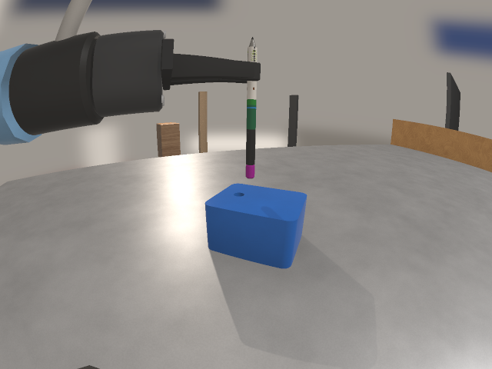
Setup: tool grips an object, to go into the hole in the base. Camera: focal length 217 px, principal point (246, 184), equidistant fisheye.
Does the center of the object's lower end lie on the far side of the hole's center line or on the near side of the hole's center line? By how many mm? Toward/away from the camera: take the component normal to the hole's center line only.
Far side, 3.1 mm
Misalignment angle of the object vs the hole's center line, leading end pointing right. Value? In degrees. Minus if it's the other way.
0
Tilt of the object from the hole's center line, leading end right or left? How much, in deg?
0°
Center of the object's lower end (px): (250, 177)
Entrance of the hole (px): (239, 194)
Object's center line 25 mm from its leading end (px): (250, 146)
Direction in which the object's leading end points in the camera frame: [-0.02, 0.95, 0.31]
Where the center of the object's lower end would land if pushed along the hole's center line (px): (249, 193)
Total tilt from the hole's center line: 0°
